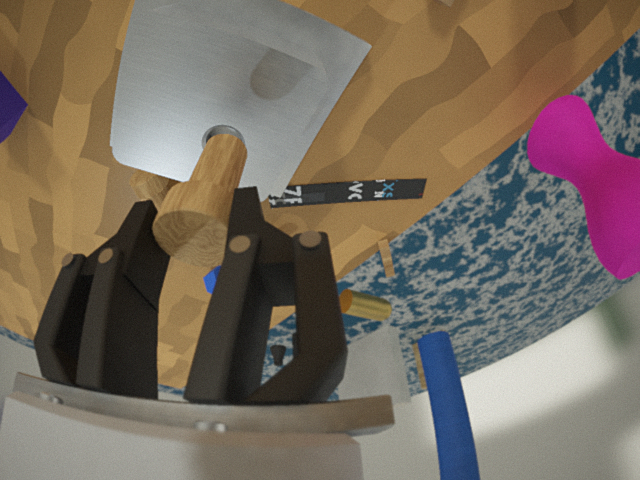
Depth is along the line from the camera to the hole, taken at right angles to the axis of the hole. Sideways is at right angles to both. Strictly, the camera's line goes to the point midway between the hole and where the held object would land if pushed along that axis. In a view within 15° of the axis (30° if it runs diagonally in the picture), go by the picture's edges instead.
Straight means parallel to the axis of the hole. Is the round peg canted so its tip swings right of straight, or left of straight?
Right
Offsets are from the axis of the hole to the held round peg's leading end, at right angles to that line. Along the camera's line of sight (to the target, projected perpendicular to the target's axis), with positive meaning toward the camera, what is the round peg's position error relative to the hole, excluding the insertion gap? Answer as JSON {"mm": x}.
{"mm": 11.0}
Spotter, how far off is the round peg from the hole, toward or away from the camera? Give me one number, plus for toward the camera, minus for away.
+11.0 mm
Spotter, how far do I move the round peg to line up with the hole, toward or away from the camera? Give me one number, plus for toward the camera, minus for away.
-11.0 mm
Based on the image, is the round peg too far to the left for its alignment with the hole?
No
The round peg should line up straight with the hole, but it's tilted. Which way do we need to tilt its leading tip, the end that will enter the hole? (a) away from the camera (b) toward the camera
a
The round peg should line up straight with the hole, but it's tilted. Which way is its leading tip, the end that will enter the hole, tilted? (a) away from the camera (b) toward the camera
b
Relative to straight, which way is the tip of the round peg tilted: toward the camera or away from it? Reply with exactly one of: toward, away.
toward
